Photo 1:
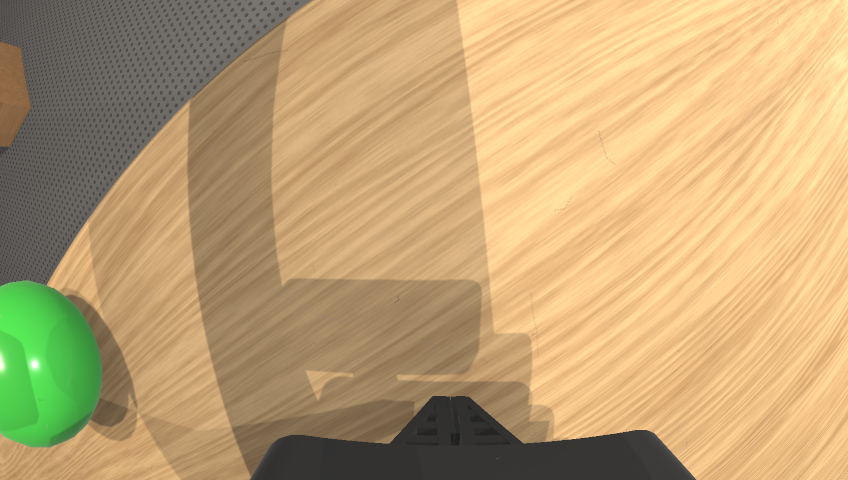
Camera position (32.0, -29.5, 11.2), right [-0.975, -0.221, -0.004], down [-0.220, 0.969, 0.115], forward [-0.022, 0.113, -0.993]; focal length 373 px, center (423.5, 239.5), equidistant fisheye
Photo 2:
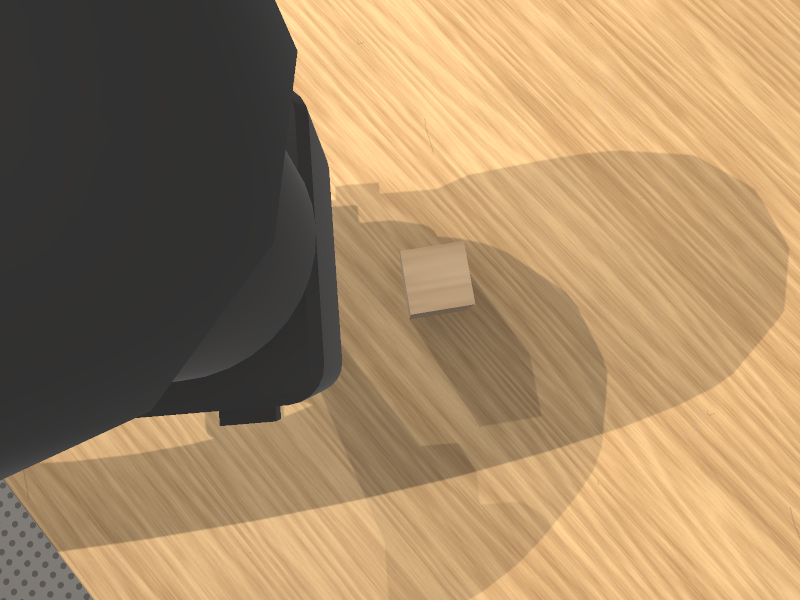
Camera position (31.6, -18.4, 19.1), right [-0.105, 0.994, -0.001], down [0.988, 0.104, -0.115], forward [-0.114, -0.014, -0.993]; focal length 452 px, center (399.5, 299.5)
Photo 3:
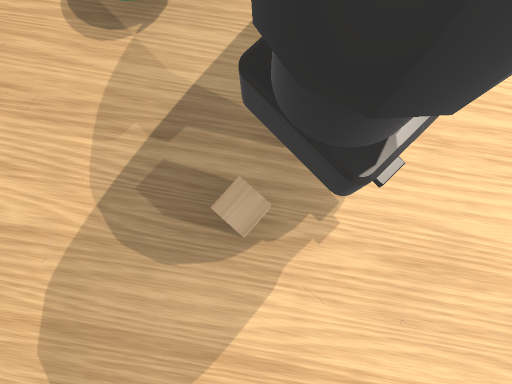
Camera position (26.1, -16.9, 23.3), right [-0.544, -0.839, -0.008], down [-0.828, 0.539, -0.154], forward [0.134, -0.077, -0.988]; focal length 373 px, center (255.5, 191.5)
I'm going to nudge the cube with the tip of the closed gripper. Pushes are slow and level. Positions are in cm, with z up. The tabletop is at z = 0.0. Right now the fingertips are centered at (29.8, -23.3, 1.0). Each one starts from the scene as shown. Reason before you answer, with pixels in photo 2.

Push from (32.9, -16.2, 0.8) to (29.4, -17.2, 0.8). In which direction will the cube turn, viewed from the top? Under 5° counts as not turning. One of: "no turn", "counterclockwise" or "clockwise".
Center of mass: (435, 282)
Path: (452, 388) to (437, 301)
The line of the push goes through the center of mass.
That leaves almost no lever to turn it.
Answer: no turn

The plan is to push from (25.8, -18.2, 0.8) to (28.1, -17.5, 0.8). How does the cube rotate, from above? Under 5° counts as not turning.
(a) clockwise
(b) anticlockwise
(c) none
Center of mass: (435, 282)
Path: (422, 211) to (432, 267)
The line of the push goes through the center of mass.
That leaves almost no lever to turn it.
Answer: c
